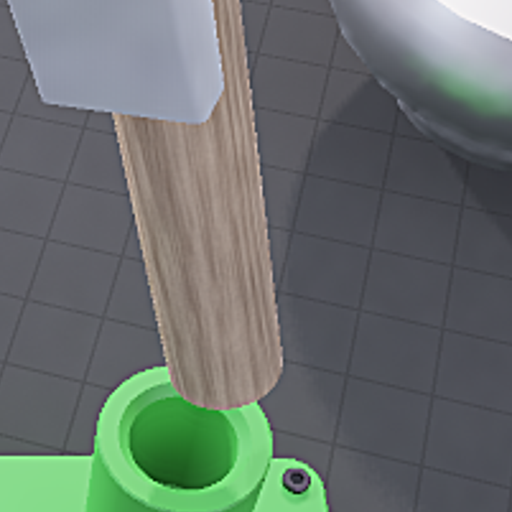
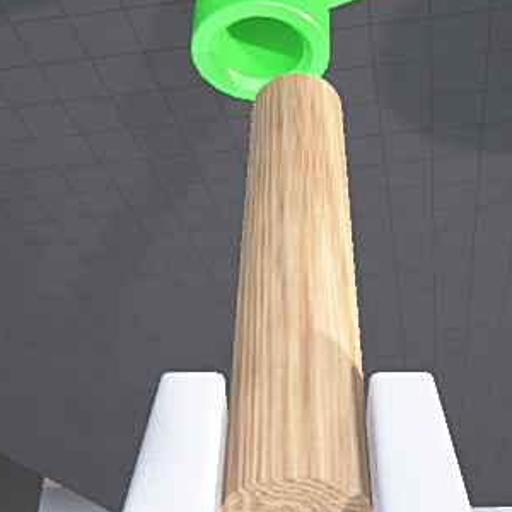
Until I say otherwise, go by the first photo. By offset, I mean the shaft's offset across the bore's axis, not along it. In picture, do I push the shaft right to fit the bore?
No
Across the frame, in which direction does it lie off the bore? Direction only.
right
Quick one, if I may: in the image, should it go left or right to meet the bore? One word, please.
left
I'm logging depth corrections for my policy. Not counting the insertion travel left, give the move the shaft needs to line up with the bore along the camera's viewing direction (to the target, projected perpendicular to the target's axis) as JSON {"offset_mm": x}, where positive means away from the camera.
{"offset_mm": -7.2}
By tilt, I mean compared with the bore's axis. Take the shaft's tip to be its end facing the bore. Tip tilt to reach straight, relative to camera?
2° away from the camera.
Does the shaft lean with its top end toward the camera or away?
away
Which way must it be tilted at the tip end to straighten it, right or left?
left
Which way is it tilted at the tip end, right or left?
right
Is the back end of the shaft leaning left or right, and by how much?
Left, 15°
